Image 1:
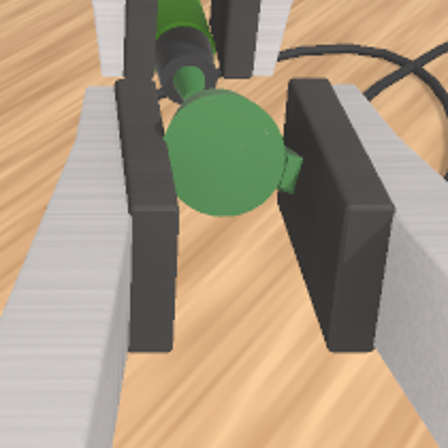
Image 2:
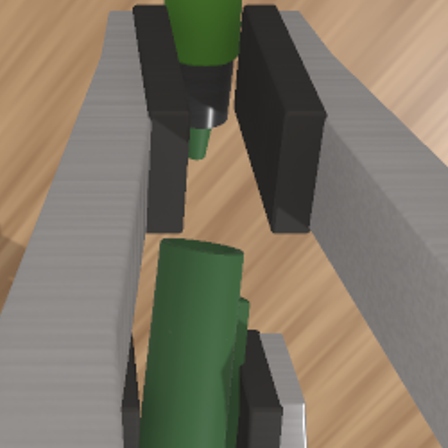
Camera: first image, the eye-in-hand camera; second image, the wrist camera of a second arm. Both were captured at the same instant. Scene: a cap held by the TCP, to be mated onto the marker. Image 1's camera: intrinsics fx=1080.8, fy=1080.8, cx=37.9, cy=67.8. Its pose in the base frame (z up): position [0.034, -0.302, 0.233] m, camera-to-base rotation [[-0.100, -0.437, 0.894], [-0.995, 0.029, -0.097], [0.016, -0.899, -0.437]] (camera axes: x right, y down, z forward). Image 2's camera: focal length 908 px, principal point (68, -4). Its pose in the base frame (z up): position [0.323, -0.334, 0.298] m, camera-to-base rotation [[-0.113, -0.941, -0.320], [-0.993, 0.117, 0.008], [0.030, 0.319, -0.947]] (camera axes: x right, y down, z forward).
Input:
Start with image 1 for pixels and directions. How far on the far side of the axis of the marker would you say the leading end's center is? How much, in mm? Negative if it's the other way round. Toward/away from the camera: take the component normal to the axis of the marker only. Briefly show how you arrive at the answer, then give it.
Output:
Image 1: leading end at (216, 135), marker at (193, 99)
Image 2: leading end at (202, 245), marker at (195, 155)
Let g be the gap along the axis, d the offset away from image 1's camera, and s the offset to the right in image 1
s ≈ 2.6 mm
In image 1 it looks 7.6 mm out along the axis: 0.47 g + 0.88 d - 0.01 s = 7.6
In image 2 it looks 18.7 mm out along the axis: 0.89 g - 0.46 d + 0.06 s = 18.7
Solving: g = 19.8 mm, d = -1.9 mm
So: -1.9
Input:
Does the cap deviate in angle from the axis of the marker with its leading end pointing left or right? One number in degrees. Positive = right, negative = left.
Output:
0
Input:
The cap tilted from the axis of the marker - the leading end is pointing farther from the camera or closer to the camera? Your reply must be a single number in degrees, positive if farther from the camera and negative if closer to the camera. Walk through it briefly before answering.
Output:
If it were straight, the cap would be seen about 30° from end-on
It's seen about 4° from end-on
Its tail end leans 30 - 4 = 26° closer to the camera, so its leading end points farther from the camera
So: 26
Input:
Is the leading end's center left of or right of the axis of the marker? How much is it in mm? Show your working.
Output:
Leading end at (216, 135), marker at (193, 99)
Gap along the axis ≈ 20.0 mm
Pushed straight on, it lands at (203, 88)
Its miss has a component of 12.5 px right
Scale that way ≈ 4.88 px/mm
Offset = 12.5 / 4.88 = 2.6 mm
So: right, 2.6 mm
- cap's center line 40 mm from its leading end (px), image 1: (221, 150)
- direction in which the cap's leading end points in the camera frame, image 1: [0.15, 0.00, 0.99]
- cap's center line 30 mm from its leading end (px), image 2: (186, 392)
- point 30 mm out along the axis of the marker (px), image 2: (189, 278)
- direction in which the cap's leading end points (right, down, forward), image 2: [0.13, -0.98, 0.13]
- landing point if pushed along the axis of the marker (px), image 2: (206, 161)
